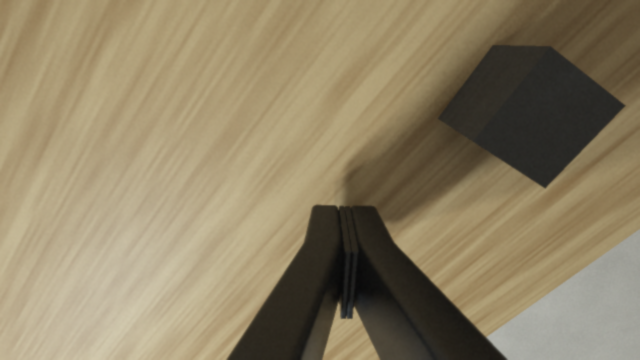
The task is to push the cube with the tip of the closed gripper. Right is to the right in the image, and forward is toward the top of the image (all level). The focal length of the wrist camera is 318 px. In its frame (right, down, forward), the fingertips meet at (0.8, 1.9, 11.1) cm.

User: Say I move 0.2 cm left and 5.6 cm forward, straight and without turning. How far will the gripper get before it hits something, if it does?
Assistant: All the way
